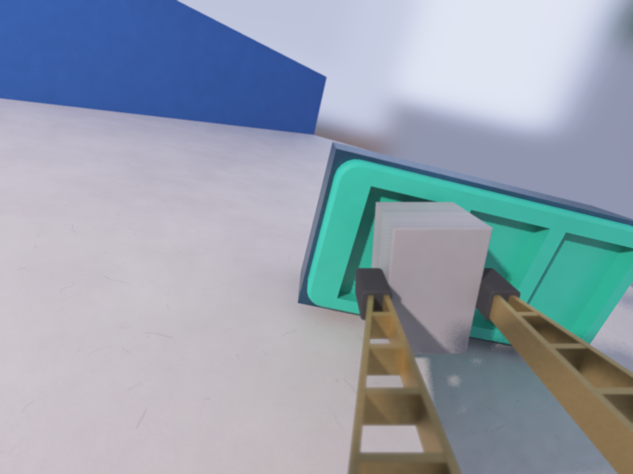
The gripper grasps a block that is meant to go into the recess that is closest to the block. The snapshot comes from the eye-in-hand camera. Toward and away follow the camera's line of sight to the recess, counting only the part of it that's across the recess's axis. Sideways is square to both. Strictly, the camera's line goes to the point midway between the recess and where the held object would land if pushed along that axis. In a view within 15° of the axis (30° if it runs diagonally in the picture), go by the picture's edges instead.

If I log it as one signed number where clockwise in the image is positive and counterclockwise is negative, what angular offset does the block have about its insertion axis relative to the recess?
-13°

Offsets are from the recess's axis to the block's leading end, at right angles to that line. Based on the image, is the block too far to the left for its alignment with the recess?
No
